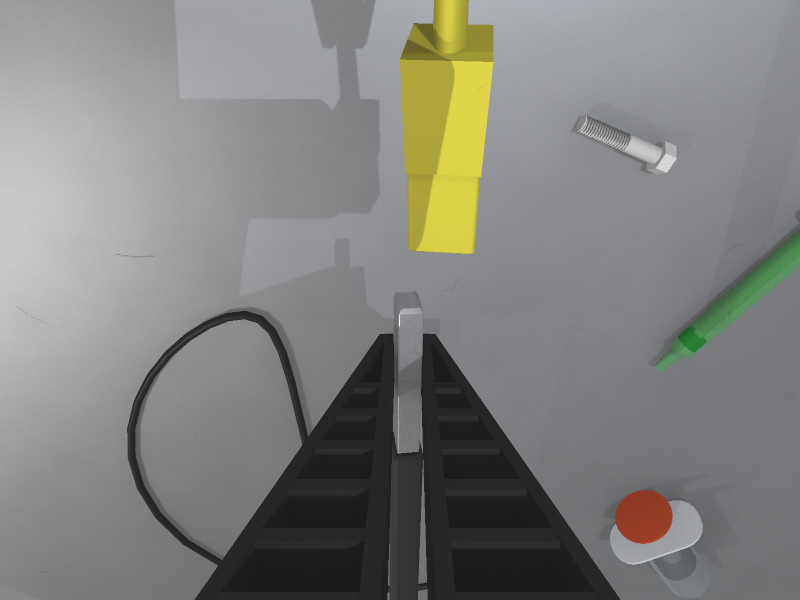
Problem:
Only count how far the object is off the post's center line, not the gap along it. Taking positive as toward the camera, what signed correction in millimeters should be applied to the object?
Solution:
+1 mm

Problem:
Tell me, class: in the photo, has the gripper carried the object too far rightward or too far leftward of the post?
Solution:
It has carried it too far rightward.

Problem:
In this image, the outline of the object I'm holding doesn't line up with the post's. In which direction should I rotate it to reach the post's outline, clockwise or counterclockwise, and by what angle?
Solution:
Counterclockwise, 14°.

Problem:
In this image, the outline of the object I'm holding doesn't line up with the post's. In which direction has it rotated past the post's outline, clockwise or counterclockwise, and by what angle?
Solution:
Clockwise, 14°.

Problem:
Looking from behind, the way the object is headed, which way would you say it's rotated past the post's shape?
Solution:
Clockwise.

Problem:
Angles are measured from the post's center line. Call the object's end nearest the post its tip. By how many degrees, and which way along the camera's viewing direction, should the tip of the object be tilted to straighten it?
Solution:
9° toward the camera

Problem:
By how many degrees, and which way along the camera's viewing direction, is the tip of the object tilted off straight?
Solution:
9° away from the camera

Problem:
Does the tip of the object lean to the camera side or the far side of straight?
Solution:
It leans to the far side, by 9°.
